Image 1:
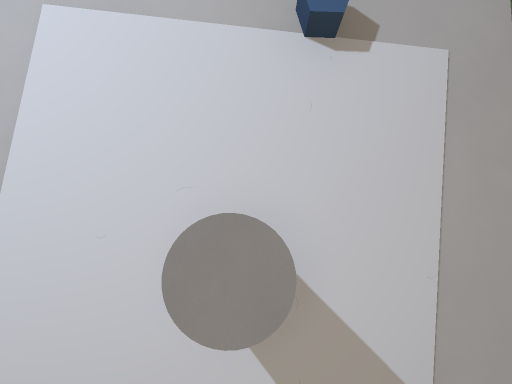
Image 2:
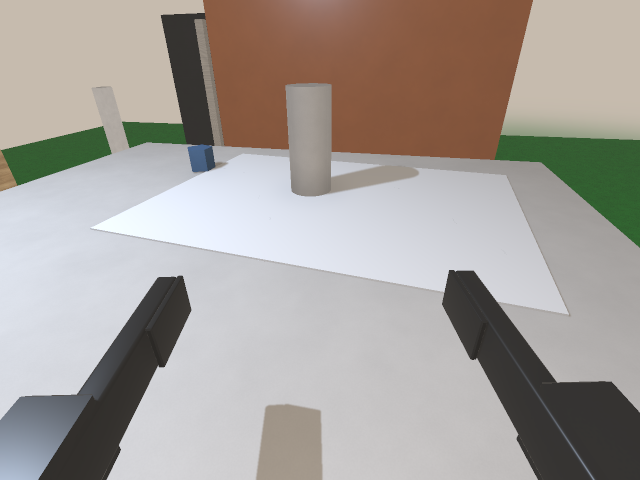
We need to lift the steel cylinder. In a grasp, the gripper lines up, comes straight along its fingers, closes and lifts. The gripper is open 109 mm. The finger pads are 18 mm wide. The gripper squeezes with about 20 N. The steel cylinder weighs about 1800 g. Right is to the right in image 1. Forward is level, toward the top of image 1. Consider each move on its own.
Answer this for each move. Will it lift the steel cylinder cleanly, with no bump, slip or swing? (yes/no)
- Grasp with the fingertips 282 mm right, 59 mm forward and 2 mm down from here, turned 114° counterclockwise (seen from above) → no
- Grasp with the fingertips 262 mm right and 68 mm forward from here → no
